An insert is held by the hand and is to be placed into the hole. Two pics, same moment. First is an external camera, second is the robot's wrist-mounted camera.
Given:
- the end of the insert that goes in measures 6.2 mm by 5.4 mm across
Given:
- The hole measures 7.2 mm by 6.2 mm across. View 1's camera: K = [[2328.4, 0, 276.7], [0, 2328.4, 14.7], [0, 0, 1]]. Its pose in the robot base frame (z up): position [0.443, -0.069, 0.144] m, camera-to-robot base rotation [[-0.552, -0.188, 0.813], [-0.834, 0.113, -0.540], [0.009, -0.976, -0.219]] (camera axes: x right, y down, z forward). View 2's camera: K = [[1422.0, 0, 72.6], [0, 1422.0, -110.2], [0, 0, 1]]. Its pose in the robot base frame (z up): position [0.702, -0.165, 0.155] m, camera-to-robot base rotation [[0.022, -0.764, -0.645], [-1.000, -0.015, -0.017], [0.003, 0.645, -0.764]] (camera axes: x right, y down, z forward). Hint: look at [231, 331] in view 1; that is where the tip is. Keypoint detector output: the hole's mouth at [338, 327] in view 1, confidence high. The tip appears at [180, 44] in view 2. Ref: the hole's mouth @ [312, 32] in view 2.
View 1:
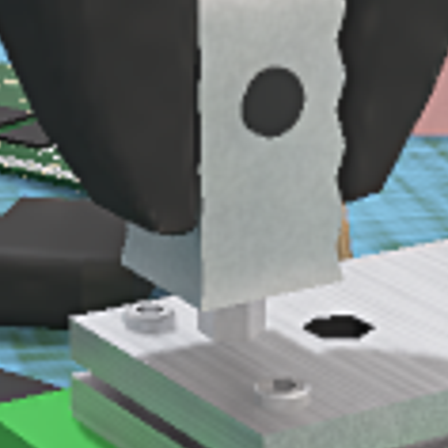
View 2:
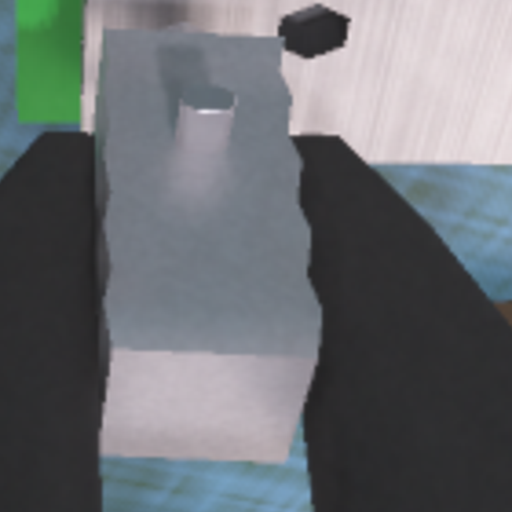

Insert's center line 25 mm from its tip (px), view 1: [229, 65]
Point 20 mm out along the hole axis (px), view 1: [341, 121]
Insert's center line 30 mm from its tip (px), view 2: [199, 354]
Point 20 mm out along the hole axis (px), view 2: [347, 218]
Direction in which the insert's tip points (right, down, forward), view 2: [0.01, -0.65, 0.76]
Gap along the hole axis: 1.9 mm
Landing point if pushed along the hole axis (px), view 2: [179, 29]
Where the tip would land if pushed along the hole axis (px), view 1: [231, 350]
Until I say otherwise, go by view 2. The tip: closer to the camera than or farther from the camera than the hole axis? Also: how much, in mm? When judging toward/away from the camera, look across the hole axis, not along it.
Closer, 2.4 mm
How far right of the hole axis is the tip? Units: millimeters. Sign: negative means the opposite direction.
-11.5
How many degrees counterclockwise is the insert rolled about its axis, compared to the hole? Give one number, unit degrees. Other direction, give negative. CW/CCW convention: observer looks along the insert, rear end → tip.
-2
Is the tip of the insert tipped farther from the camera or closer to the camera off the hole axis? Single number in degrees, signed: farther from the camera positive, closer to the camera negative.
0
